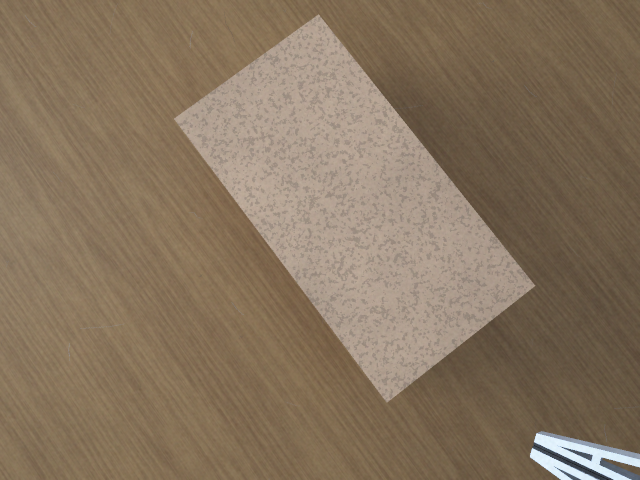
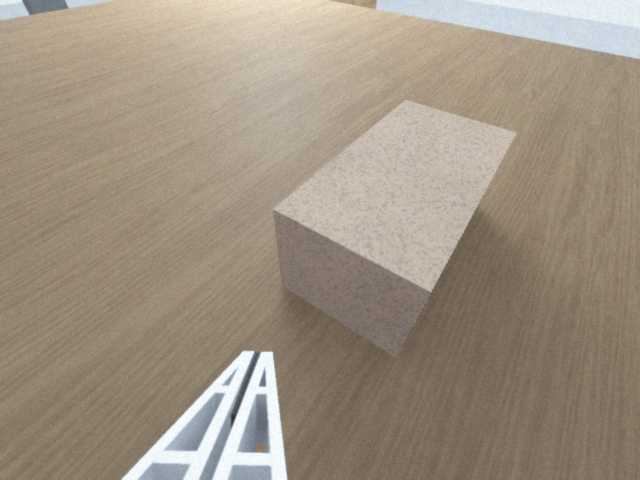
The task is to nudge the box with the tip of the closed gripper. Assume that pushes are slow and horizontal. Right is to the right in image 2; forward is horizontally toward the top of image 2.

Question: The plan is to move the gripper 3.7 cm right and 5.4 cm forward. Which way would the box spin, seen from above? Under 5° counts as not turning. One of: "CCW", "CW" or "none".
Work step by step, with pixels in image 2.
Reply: The push goes from (258, 368) to (354, 248).
In image 2, it goes mostly up.
The center of mass is at (401, 207). Projected to the push's height, it's at (408, 183).
The push's line passes through the center of mass.
Pushing up, through the center of mass, slides it with almost no turn.
Answer: none

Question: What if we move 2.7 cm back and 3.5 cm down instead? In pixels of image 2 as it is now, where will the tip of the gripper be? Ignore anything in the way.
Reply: (259, 479)

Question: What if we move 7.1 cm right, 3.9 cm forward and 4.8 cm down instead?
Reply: (410, 328)
